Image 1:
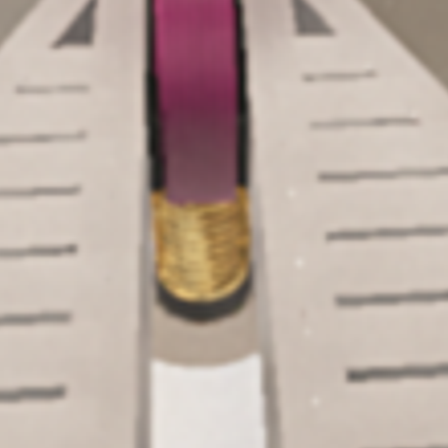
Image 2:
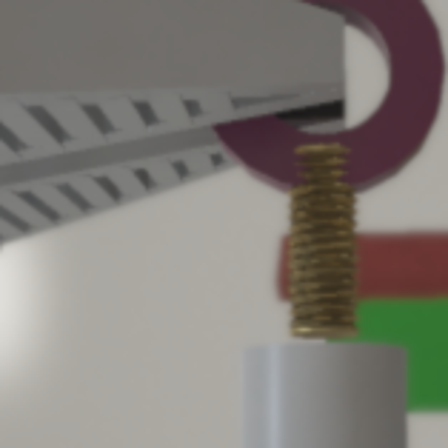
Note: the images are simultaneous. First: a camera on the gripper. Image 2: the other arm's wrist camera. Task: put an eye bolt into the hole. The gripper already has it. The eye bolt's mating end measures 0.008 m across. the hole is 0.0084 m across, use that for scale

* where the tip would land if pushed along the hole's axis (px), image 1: [203, 272]
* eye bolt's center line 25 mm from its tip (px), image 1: [195, 43]
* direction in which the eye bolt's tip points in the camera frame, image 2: [0.01, 0.99, -0.12]
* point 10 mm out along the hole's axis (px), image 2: [323, 257]
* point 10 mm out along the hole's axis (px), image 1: [200, 193]
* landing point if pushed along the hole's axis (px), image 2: [323, 350]
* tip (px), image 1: [202, 260]
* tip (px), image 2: [323, 336]
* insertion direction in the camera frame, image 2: [0.01, 0.99, -0.12]
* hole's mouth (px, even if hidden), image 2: [323, 350]
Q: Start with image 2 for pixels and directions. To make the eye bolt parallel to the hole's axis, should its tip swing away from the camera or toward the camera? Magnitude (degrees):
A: 0°
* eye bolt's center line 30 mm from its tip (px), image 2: [322, 64]
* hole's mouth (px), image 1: [203, 272]
